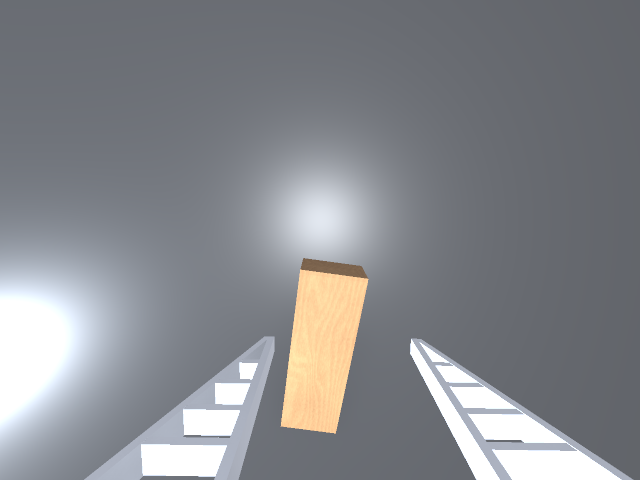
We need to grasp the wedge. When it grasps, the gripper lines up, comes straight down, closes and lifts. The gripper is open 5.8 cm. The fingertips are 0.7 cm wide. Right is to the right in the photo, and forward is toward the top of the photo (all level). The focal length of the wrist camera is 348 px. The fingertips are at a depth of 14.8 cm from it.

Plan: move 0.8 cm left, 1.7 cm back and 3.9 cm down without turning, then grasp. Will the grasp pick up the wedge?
No

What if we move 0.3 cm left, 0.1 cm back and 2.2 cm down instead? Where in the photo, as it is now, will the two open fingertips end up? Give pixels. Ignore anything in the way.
[273, 327] and [392, 328]

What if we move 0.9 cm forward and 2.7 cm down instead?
[280, 302] and [396, 304]
